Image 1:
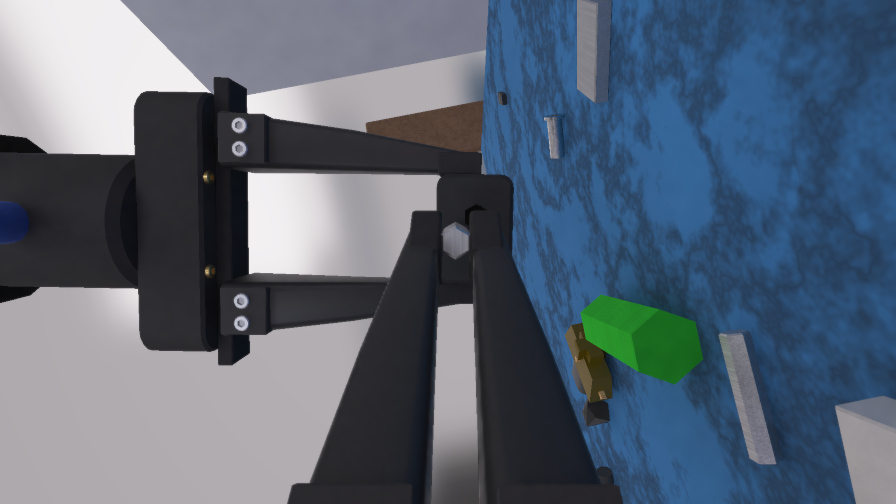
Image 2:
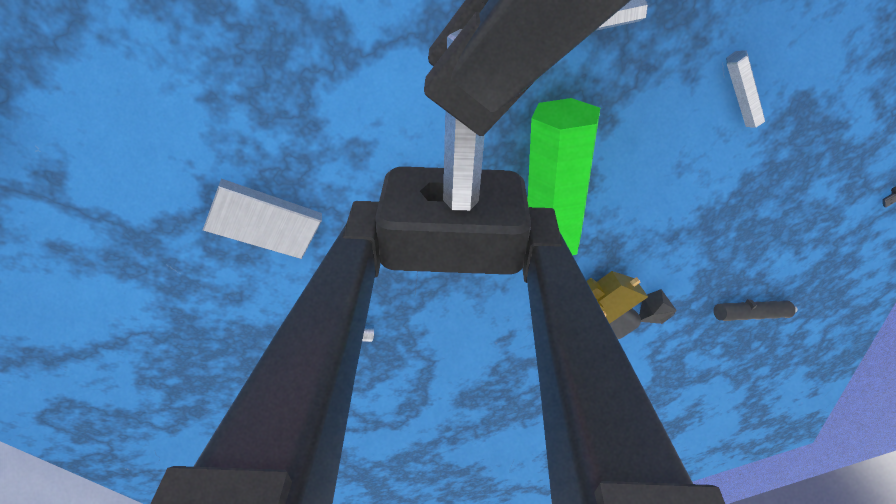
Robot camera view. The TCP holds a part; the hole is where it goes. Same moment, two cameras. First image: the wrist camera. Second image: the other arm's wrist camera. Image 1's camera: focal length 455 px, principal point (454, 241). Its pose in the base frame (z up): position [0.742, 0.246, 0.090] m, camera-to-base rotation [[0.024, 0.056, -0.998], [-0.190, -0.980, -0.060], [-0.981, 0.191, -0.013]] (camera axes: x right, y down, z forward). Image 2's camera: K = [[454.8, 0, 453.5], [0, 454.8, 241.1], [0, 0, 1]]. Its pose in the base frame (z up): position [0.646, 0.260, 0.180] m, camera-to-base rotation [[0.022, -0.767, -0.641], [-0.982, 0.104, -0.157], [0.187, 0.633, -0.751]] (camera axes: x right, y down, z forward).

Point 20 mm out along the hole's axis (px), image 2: (438, 124)
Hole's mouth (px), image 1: (476, 217)
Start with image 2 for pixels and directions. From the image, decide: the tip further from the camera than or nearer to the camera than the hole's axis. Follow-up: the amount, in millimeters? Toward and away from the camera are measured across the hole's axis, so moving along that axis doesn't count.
Nearer, 7.6 mm
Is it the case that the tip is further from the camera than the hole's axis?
No
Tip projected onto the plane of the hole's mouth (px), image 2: (460, 209)
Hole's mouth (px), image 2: (437, 191)
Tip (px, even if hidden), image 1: (455, 234)
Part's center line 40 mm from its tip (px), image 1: (455, 242)
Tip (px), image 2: (460, 202)
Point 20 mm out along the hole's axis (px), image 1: (478, 217)
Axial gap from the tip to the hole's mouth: 2.4 mm
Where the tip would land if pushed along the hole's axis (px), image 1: (455, 234)
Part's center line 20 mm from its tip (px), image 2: (464, 131)
